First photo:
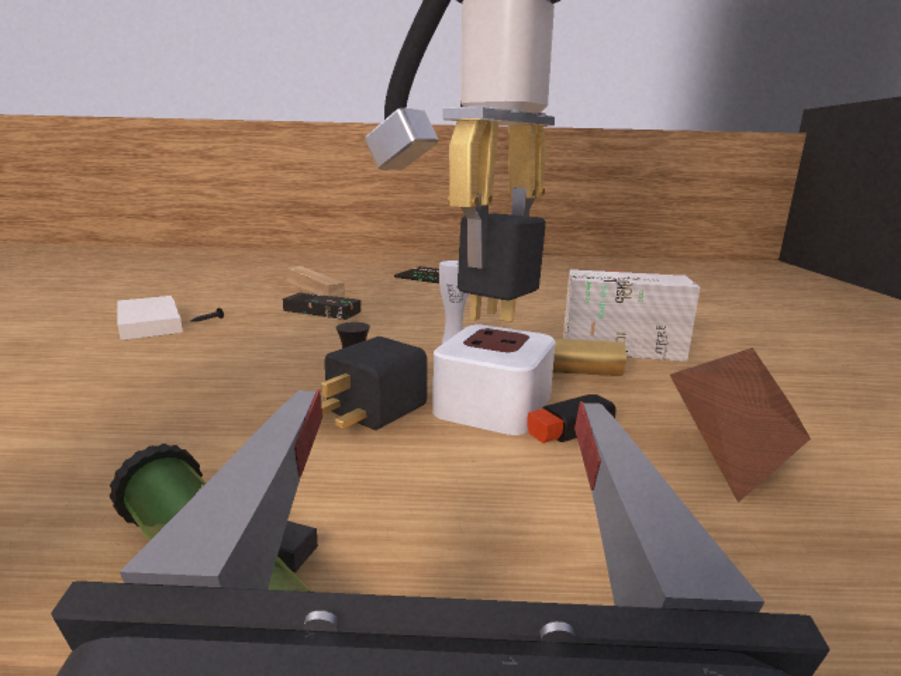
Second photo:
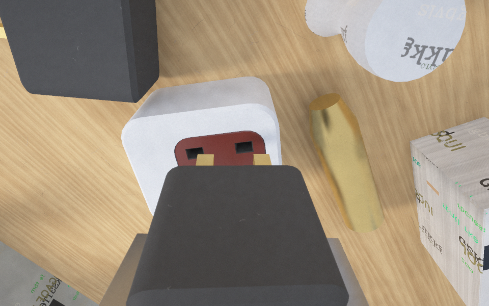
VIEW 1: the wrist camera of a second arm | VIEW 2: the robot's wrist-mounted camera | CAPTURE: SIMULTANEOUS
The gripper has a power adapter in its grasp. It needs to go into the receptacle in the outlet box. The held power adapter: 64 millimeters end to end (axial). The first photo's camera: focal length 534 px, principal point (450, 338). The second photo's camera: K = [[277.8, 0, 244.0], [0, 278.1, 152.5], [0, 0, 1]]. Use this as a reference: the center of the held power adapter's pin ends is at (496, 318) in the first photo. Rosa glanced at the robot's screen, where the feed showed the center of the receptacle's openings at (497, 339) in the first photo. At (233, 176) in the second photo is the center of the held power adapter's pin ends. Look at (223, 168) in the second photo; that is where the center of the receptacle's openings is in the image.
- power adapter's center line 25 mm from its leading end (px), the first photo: (499, 280)
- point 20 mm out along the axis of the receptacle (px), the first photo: (498, 309)
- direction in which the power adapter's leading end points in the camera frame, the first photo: [-0.05, 0.95, 0.29]
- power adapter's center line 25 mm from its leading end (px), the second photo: (234, 220)
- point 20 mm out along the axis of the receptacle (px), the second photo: (220, 196)
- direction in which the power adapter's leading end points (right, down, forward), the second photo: [-0.05, -0.52, 0.85]
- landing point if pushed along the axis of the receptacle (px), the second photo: (233, 161)
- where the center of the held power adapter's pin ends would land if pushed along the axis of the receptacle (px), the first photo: (495, 336)

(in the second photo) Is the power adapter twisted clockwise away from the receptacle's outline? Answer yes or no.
Yes

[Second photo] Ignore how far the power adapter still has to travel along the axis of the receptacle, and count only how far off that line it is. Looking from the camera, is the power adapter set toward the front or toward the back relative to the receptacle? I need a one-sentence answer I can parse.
It is set toward the front.

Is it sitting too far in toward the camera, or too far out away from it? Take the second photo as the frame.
Too far in toward the camera

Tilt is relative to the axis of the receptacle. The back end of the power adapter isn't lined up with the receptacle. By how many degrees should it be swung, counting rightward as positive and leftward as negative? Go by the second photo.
-2.2°

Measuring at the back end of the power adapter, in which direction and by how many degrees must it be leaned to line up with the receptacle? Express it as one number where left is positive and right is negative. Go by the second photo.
+2.2°

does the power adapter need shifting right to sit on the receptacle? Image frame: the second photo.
no

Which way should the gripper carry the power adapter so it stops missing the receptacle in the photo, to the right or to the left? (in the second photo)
It should carry it to the left.

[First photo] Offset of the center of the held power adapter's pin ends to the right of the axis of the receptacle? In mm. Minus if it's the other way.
-1.1

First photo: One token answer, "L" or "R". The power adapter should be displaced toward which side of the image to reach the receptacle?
R
